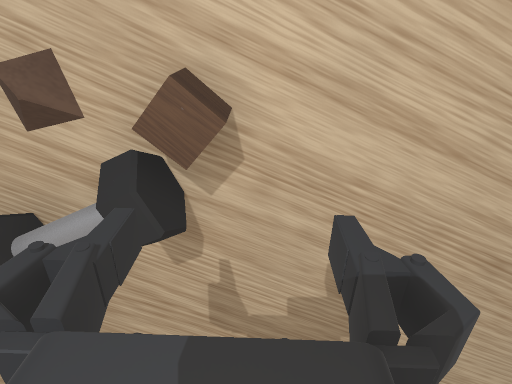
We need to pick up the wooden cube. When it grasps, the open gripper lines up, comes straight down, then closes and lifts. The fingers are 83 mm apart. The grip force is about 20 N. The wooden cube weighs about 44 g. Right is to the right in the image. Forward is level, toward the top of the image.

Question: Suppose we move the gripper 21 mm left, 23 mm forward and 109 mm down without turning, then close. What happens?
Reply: A finger hits the wooden cube on the way in.

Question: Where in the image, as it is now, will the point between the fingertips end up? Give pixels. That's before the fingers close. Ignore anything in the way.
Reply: (216, 116)

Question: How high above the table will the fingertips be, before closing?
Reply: 11 mm
